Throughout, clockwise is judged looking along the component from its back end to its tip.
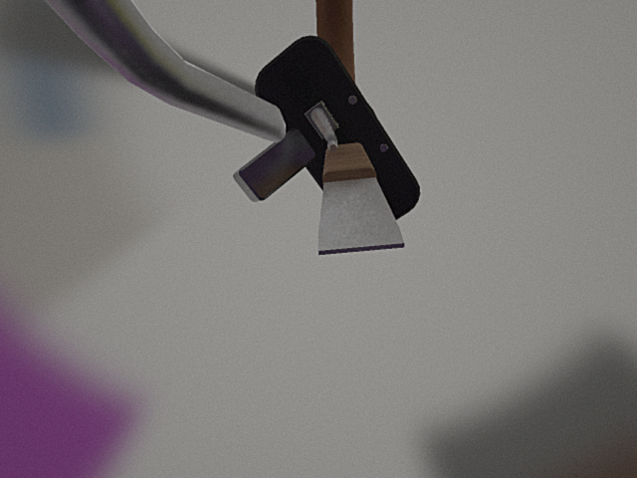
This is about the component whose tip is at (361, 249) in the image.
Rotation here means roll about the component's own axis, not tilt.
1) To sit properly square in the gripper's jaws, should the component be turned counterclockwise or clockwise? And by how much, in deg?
29.3 deg clockwise
